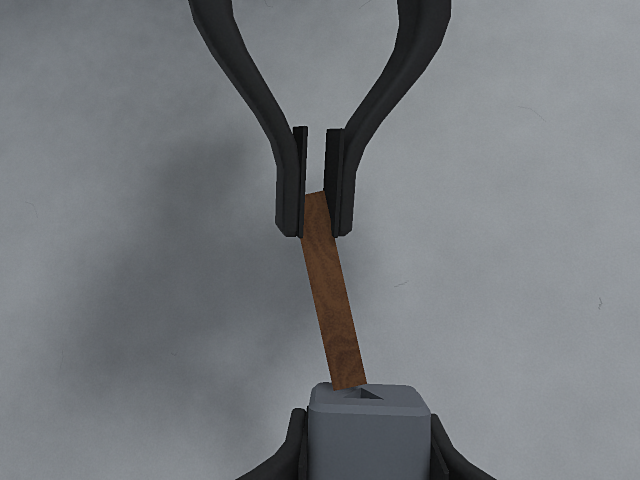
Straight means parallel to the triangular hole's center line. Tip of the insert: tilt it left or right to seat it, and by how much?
Left by 14°
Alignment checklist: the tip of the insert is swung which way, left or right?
right
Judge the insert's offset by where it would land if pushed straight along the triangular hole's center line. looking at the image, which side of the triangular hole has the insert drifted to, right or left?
left
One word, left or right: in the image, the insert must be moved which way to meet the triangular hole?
right
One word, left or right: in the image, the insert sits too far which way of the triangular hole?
left
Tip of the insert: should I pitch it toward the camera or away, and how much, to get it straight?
Toward, 2°
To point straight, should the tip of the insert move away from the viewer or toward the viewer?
toward
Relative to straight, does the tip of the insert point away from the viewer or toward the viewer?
away
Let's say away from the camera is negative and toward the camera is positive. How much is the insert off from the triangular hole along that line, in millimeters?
-4.2 mm
